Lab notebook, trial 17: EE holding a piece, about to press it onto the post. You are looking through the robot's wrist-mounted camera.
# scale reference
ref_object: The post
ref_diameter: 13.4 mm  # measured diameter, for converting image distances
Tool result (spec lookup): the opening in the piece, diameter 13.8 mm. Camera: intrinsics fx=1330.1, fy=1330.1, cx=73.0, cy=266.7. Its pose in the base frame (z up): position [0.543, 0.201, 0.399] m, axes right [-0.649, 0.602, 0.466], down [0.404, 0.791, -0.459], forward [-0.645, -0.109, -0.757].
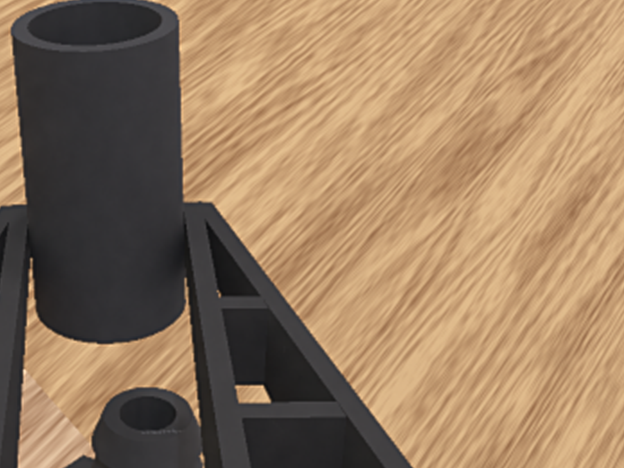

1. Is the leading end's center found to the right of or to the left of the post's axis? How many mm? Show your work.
Leading end at x=110, y=305, post at x=147, y=413
Gap along the axis ≈ 12.7 mm
Pushed straight on, it lands at x=112, y=395
Its miss has a component of 35.6 px to the left
Scale that way ≈ 8.5 px/mm
Offset = 35.6 / 8.5 = 4.2 mm
=> Left, 4.2 mm
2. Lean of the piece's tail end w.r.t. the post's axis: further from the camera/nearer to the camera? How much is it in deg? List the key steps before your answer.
If it were straight, the piece would be seen about 57° from end-on
It's seen about 60° from end-on
Its tail end leans 60 - 57 = 3° further from the camera, so its leading end points nearer to the camera
=> Further, 3 deg
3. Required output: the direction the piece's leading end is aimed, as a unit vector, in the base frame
[0.00, 0.68, -0.73]
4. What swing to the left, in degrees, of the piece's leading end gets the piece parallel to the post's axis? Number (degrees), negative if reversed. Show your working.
Leading end at x=110, y=305
30 mm back along its center line: x=96, y=55
If it were straight, that would be at x=107, y=58
The difference has a component of 10.7 px to the left
At about 9.73 px/mm, that's 10.7 / 9.73 = 1.1 mm
Its tail end leans asin(1.1 / 30) = 2° that way, so its leading end points to the right
=> 2
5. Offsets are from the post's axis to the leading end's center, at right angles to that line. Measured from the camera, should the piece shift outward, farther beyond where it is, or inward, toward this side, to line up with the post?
Inward
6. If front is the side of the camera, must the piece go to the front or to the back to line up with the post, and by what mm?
To the front, 3.5 mm.
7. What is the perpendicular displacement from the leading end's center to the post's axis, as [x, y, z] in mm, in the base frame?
[0.1, 4.2, 3.5]
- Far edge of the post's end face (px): x=147, y=386
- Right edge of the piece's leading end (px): x=185, y=302
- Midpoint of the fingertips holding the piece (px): x=106, y=220
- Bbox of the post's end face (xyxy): [103, 386, 192, 441]
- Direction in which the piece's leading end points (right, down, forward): [0.06, 0.88, 0.48]
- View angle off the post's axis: 53 deg
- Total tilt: 3 deg
